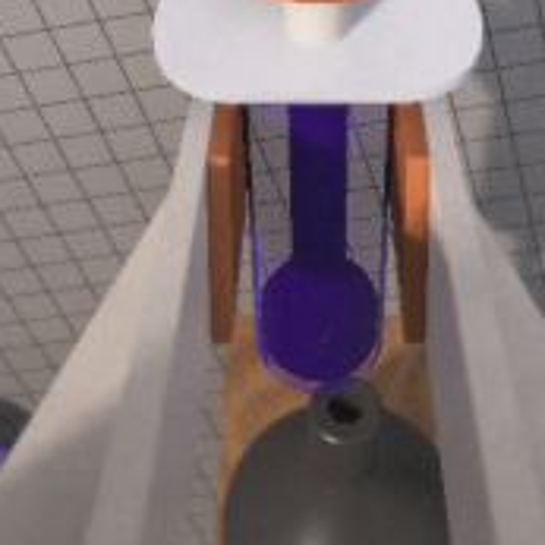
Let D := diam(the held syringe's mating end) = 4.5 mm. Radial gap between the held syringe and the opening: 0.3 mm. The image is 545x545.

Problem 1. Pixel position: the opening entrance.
(345, 407)
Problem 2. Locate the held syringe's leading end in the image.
(319, 387)
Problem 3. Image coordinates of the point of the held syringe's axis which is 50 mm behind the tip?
(318, 168)
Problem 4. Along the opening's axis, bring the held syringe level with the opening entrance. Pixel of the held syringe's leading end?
(319, 396)
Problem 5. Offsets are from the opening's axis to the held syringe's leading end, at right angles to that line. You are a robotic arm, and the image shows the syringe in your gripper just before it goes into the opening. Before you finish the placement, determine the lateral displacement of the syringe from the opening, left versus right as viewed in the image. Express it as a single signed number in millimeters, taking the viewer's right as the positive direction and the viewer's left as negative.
-3.6 mm
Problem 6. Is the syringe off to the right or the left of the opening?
It's off to the left.
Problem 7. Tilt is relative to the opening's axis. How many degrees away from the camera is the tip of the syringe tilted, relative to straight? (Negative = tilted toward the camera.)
2°
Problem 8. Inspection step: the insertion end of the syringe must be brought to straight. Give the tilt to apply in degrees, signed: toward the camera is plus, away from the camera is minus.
2°
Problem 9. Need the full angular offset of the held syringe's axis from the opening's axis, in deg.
2°
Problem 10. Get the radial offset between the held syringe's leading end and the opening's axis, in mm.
4.0 mm
